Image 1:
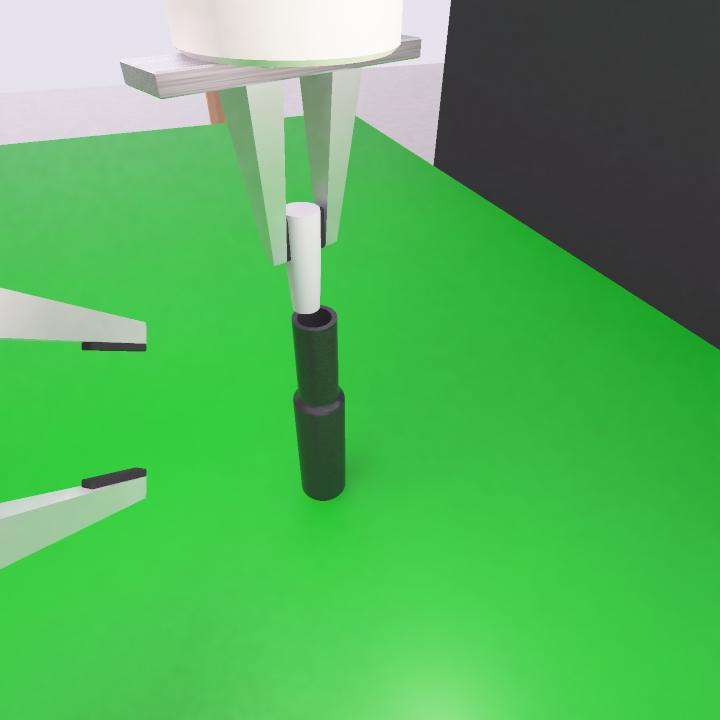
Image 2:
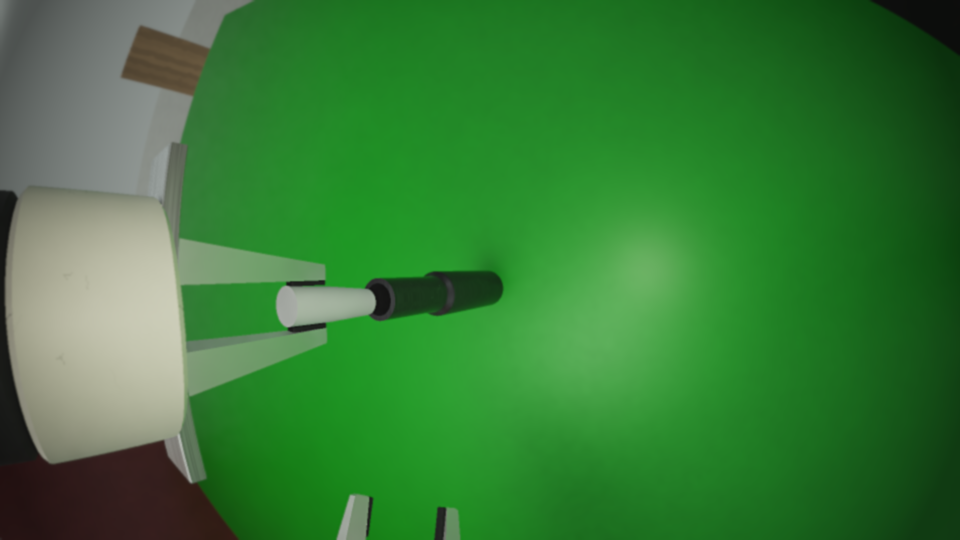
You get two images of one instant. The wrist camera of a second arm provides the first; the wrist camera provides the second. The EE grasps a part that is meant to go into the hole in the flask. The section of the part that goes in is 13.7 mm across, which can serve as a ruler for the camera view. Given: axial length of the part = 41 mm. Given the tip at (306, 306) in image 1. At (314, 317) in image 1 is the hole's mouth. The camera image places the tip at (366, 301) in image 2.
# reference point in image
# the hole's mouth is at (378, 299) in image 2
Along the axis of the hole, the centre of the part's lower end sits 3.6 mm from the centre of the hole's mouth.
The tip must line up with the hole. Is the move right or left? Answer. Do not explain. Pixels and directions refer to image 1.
Right
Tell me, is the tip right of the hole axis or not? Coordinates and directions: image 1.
No
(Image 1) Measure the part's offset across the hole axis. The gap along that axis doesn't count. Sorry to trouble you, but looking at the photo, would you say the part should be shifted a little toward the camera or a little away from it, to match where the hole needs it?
toward
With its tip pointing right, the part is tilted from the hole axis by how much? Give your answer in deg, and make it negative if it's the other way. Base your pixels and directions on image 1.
0
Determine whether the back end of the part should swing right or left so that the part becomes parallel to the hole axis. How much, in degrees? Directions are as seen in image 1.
0°
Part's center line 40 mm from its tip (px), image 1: (300, 212)
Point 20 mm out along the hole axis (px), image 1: (312, 274)
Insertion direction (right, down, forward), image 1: [-0.01, 0.77, 0.64]
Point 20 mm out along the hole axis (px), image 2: (345, 302)
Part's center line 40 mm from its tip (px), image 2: (289, 306)
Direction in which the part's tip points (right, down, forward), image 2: [0.47, 0.02, 0.88]
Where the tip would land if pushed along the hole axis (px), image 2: (371, 301)
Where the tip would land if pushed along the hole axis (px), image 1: (306, 314)
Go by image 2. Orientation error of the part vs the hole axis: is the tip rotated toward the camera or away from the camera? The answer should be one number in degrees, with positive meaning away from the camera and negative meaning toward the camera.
-1
